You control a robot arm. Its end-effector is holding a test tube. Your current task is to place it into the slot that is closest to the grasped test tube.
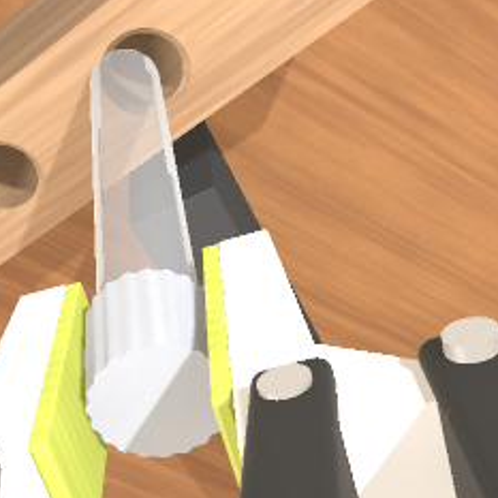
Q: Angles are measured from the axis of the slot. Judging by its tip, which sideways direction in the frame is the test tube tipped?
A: Left
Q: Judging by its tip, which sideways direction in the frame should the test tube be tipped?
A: Right
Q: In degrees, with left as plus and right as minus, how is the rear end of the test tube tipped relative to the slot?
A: -2°
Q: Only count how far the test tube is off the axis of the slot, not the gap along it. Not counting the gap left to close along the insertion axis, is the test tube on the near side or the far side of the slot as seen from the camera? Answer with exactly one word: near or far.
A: far
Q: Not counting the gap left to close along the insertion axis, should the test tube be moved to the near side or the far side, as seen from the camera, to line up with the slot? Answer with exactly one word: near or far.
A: near
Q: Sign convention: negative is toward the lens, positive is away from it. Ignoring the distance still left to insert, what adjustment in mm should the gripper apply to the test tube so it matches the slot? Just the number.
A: -1.3
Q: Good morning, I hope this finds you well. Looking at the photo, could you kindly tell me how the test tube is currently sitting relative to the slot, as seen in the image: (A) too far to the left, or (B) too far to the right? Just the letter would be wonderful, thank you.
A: A
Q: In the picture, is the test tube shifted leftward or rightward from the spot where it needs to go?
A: It's shifted leftward.
